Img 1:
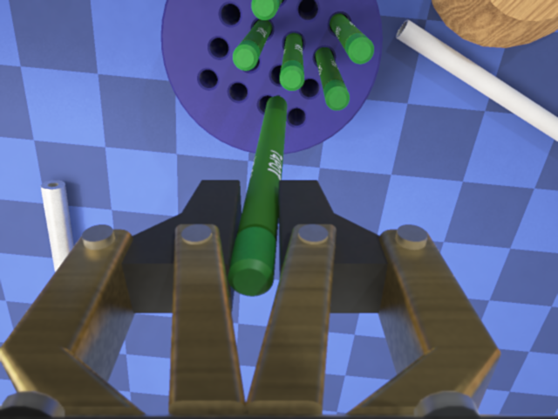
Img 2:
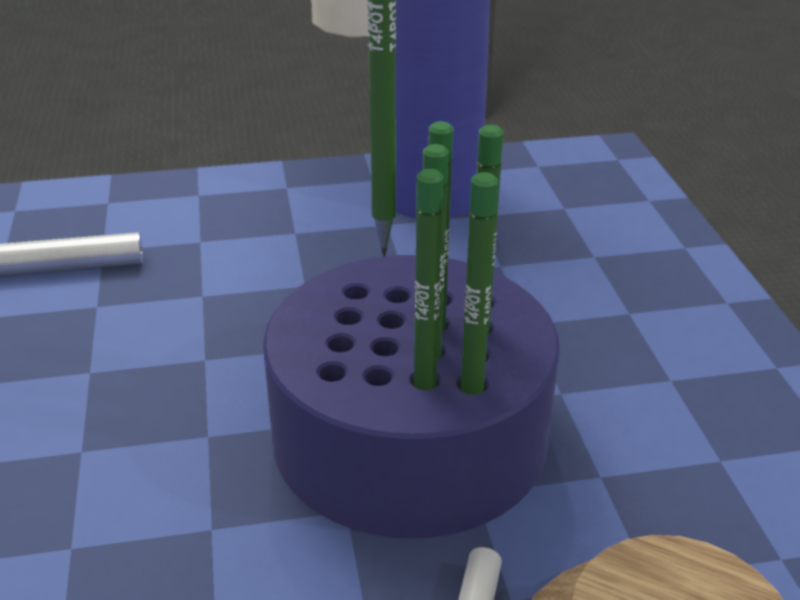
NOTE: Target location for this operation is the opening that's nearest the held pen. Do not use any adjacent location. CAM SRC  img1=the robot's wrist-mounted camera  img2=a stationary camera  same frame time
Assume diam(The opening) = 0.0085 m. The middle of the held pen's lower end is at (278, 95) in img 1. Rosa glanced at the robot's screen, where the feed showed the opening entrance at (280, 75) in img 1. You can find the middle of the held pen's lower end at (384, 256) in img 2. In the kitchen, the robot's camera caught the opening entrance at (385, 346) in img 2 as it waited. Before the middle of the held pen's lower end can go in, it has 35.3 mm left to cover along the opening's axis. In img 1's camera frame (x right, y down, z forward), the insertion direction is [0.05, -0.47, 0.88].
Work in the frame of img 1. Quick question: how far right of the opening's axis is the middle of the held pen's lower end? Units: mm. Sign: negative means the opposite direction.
1
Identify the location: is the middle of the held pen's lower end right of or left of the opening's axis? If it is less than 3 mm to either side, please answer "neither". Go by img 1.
neither
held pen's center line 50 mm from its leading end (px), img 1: (271, 140)
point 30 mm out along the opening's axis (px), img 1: (277, 91)
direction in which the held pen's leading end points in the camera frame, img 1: [0.05, -0.47, 0.88]
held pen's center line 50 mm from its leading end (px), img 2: (382, 103)
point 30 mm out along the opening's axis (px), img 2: (384, 269)
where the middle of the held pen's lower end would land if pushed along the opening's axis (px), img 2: (384, 347)
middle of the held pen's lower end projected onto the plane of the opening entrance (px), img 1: (281, 76)
